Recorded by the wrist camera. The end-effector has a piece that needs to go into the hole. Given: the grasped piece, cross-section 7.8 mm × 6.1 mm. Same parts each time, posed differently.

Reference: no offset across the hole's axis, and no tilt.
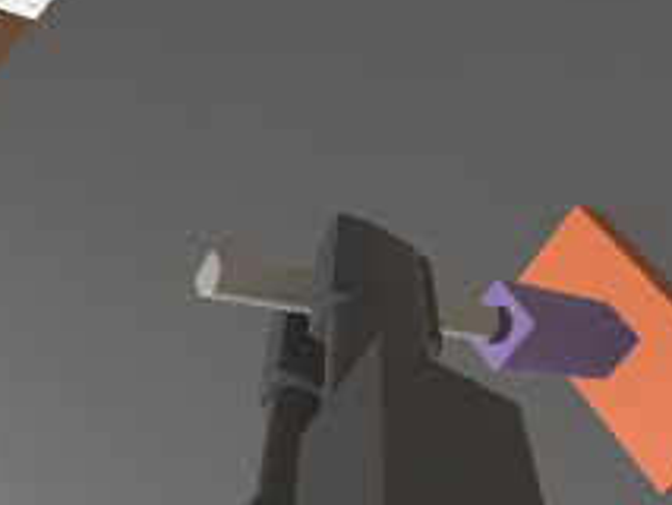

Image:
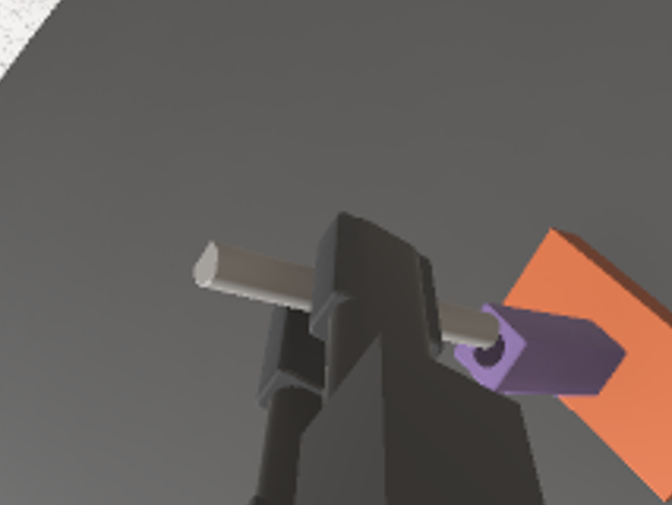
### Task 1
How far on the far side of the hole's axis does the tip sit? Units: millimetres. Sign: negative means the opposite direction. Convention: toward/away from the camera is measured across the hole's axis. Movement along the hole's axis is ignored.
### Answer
-3.1
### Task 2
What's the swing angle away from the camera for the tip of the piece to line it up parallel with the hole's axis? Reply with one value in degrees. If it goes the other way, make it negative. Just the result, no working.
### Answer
3.0
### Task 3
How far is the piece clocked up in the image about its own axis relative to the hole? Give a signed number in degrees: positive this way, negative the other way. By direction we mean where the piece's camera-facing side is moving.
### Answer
-6.5
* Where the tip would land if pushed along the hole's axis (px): (501,332)

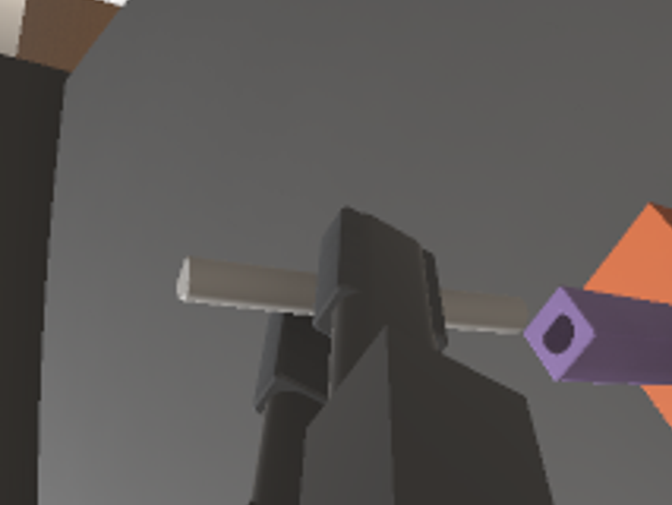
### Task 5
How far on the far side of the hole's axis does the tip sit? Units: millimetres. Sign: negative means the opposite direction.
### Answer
3.1
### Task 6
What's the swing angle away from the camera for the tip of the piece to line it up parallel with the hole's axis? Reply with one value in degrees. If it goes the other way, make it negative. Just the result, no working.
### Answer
7.8
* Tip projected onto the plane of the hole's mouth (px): (548,319)

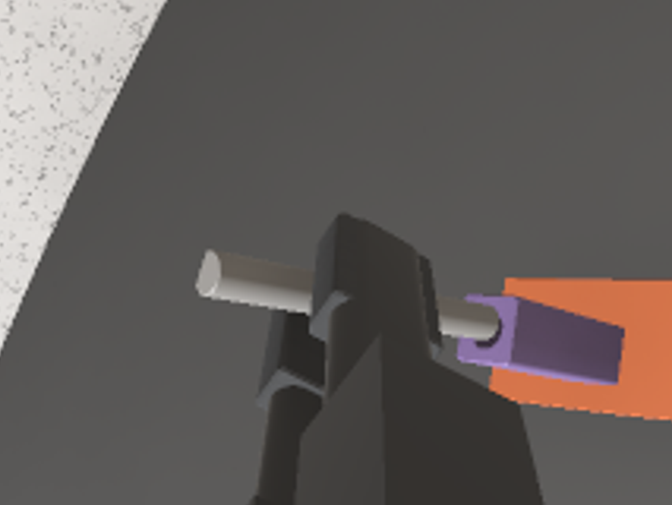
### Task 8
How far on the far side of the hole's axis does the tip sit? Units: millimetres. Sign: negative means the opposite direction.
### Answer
-0.8
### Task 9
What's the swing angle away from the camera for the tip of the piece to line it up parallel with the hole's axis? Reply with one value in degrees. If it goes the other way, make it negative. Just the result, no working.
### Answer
-0.6
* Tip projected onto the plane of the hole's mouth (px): (490,323)

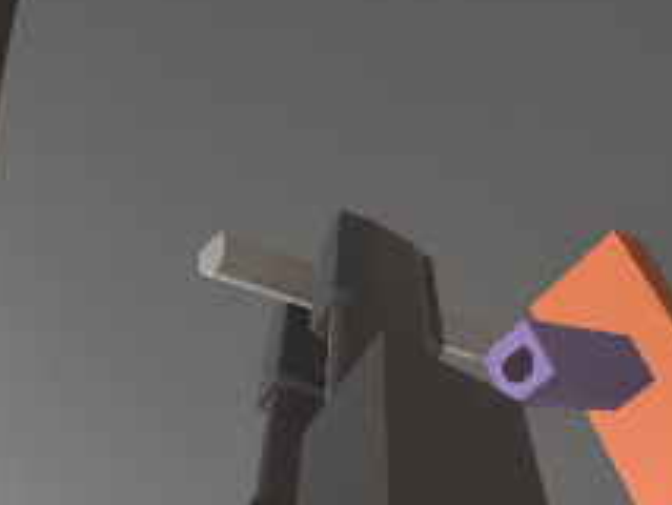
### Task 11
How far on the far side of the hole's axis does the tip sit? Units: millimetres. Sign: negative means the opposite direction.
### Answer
3.2
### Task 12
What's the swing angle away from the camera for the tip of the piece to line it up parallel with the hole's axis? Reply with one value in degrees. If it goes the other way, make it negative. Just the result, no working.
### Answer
-0.8
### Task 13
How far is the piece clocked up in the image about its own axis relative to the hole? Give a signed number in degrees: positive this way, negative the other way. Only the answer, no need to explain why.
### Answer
-2.0
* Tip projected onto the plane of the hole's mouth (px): (508,345)
